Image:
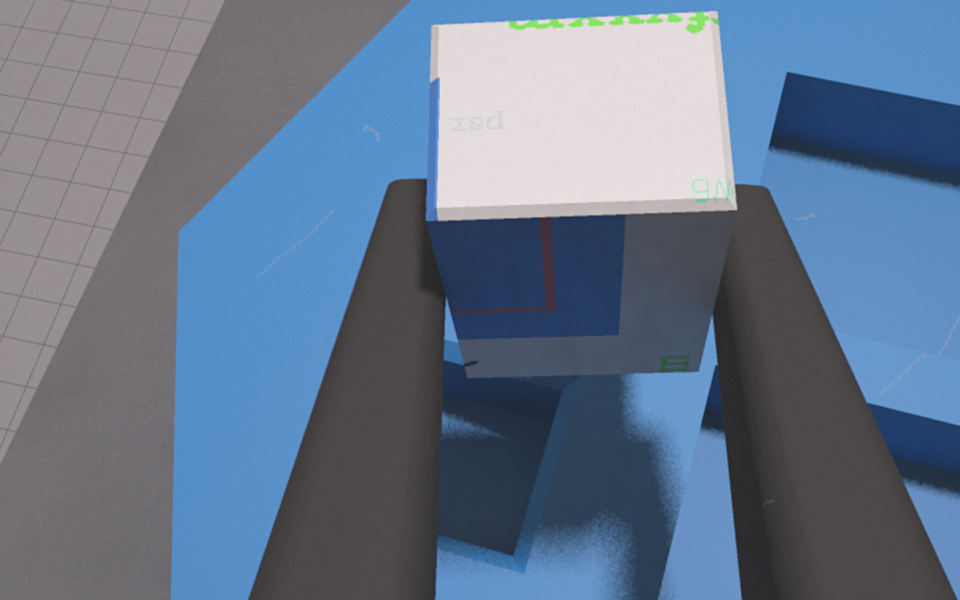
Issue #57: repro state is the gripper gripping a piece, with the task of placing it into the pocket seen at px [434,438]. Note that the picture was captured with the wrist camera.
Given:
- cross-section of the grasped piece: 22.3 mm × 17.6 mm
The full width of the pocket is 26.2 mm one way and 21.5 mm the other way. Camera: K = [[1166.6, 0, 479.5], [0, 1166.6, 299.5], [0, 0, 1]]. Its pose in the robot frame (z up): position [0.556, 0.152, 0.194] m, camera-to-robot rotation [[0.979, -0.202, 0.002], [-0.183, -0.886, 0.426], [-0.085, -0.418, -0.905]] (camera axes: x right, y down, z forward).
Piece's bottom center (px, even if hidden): [579, 295]
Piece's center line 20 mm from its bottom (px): [577, 196]
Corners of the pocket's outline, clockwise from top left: [363, 333], [562, 385], [512, 552], [304, 492]
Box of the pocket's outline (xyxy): [304, 333, 562, 552]
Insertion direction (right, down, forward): [0.08, 0.42, 0.90]
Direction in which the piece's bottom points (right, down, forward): [0.08, 0.42, 0.90]
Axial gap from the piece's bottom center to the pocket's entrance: 28 mm
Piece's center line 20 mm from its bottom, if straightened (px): [577, 196]
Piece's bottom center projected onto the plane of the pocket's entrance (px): [581, 392]
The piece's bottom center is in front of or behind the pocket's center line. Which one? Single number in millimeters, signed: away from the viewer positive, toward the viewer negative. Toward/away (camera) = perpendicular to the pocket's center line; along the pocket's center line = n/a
2
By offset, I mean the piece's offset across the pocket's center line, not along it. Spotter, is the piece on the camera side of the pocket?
No
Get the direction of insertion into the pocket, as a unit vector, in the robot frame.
[0.00, 0.00, -1.00]
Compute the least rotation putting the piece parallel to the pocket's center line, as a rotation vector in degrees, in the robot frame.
[0, 0, 0]
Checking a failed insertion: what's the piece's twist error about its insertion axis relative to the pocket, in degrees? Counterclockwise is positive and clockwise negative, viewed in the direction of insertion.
17°
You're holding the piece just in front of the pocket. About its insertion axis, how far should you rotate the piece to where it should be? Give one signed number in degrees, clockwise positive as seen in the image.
+17°
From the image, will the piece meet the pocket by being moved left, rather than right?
Yes
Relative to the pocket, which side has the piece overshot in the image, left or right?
Right
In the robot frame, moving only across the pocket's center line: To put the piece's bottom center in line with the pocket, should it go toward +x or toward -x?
-x
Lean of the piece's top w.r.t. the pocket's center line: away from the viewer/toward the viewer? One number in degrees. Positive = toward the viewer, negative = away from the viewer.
0
